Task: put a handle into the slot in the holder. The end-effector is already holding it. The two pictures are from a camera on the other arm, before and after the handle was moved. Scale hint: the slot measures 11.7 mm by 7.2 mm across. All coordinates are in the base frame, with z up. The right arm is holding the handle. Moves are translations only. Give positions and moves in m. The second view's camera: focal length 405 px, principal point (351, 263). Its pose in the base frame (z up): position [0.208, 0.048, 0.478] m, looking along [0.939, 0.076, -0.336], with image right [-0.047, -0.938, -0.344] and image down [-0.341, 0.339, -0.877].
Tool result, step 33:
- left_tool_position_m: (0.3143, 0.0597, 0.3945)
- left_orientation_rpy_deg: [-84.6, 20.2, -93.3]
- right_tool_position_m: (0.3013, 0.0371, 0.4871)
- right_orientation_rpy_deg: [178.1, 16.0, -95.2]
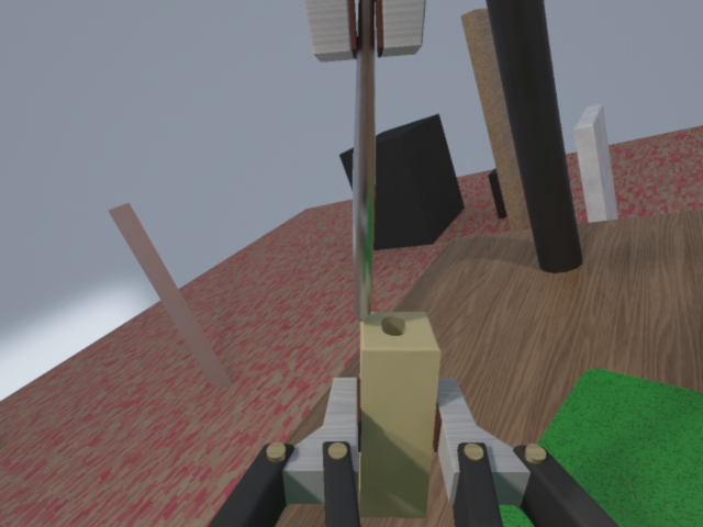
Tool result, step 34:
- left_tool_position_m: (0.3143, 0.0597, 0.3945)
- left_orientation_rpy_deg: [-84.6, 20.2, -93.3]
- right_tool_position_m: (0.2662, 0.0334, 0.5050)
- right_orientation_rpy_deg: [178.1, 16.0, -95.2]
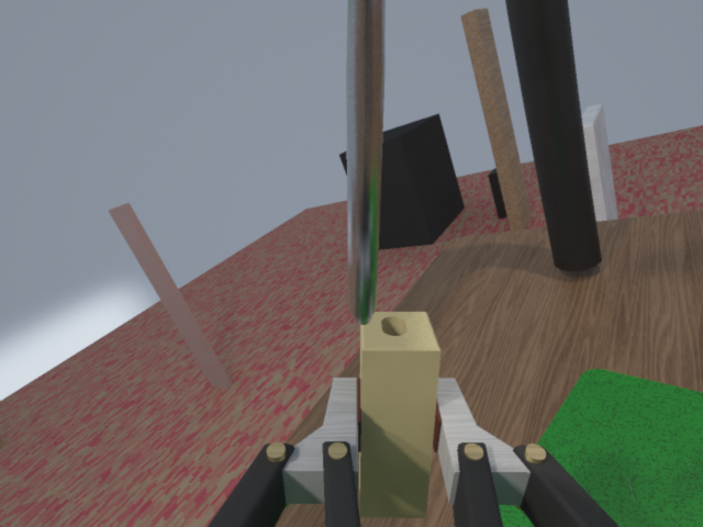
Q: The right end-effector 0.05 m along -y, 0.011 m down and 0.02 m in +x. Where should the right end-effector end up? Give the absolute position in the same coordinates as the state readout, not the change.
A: (0.2862, -0.0166, 0.4940)
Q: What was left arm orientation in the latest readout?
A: [-84.6, 20.2, -93.3]
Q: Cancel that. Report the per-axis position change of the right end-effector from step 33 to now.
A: (-0.0351, -0.0037, 0.0179)
